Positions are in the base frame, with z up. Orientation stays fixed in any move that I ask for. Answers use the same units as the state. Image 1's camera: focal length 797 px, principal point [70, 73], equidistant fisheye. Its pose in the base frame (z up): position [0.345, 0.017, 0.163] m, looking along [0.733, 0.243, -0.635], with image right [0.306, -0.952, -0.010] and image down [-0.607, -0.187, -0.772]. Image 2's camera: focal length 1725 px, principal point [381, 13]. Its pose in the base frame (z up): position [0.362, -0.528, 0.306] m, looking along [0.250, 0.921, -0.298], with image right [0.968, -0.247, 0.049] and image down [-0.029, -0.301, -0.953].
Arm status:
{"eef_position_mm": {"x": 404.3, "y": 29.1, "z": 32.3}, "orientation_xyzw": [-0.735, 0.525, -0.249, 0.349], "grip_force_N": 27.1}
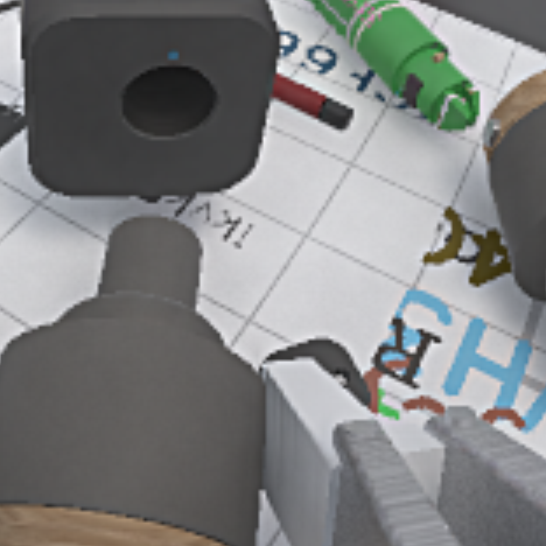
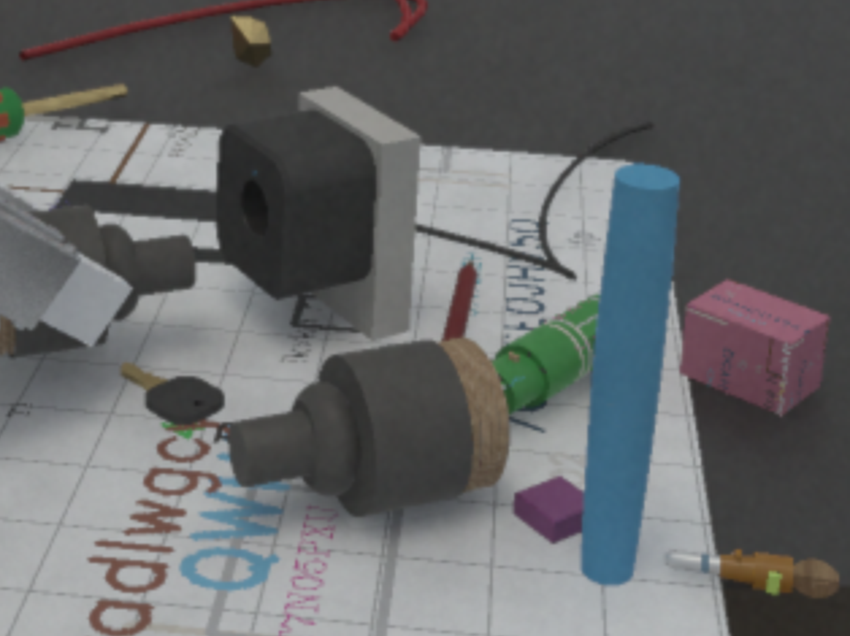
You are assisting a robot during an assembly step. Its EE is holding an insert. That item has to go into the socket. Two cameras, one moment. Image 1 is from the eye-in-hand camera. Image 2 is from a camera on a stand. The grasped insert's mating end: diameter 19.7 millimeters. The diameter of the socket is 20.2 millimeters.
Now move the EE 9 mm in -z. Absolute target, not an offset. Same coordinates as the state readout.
{"x": 404.3, "y": 29.1, "z": 23.3}
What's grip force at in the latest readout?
27.1 N
